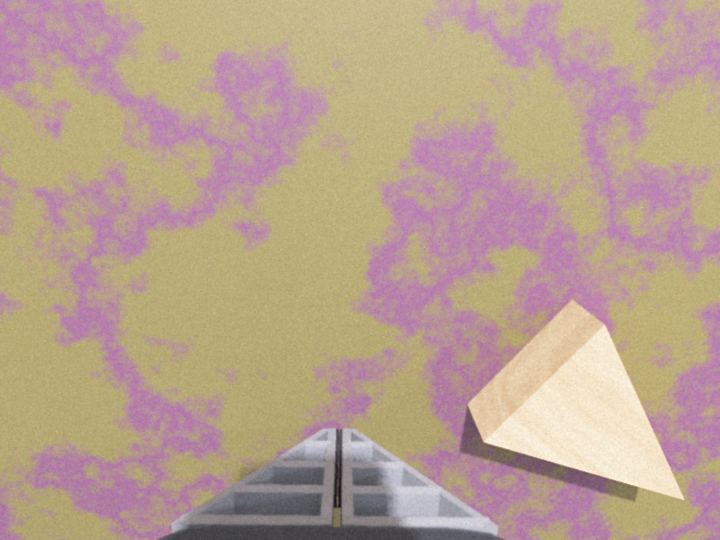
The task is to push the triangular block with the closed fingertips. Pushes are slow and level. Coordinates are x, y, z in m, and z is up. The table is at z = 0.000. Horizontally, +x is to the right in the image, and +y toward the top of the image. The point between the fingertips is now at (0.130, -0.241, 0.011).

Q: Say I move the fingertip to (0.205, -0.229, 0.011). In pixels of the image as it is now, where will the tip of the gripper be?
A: (580, 406)

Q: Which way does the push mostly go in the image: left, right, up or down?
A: right

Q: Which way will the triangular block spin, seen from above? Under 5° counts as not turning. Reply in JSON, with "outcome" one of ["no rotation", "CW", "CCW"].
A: {"outcome": "no rotation"}
